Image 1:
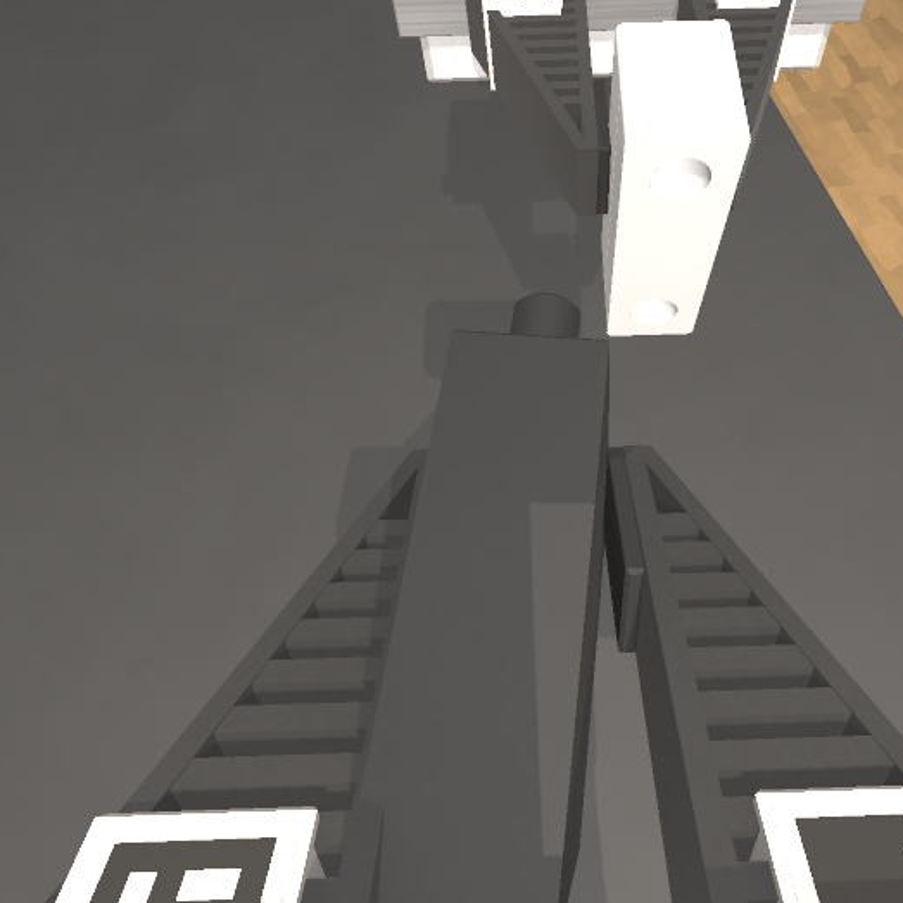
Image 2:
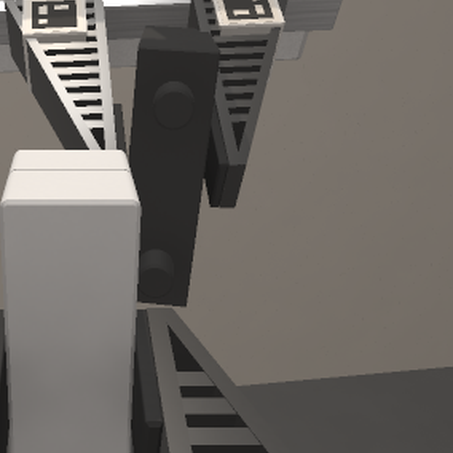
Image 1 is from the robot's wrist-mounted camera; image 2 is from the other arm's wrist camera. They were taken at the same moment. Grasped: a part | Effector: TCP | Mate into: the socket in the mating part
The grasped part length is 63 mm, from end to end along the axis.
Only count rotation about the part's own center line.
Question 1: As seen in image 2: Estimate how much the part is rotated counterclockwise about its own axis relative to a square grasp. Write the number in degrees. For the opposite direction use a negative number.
-5
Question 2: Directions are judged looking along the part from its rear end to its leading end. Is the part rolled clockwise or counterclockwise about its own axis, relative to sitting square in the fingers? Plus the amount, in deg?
counterclockwise, 5°
